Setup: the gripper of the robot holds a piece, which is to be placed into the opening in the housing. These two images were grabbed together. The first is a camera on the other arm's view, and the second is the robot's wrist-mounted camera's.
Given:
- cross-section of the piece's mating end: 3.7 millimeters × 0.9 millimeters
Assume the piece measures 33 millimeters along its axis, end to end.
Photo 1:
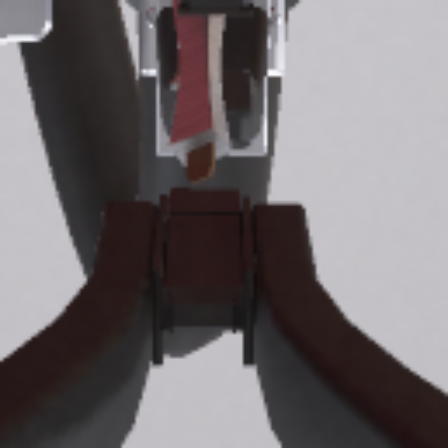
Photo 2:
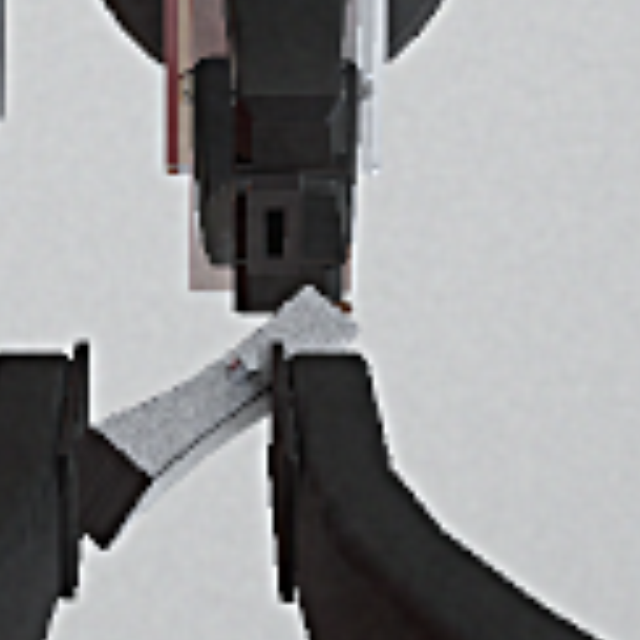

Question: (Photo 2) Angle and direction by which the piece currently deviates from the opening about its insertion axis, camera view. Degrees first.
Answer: 31° clockwise

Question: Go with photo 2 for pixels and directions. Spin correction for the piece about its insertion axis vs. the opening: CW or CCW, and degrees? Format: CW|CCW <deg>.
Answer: CCW 31

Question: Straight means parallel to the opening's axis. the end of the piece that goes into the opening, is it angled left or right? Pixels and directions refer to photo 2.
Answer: right

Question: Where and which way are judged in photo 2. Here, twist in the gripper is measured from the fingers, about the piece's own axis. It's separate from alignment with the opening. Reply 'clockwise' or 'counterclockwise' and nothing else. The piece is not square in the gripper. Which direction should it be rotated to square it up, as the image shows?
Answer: counterclockwise

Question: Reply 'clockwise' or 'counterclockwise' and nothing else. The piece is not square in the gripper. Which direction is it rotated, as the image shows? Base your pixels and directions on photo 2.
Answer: clockwise

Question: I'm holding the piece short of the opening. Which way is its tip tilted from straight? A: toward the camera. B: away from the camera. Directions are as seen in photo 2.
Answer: B

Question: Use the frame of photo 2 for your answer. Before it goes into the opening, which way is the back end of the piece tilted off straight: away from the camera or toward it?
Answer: The back end is tilted 4° toward the camera.

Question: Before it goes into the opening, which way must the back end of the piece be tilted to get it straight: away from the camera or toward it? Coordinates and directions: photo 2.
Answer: The back end must be tilted 4° away from the camera.

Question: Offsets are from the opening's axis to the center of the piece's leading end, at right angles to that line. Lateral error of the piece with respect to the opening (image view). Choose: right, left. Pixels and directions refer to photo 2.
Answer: Right

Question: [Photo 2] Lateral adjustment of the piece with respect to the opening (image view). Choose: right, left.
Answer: Left

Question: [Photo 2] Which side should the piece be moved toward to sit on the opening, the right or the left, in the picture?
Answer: left
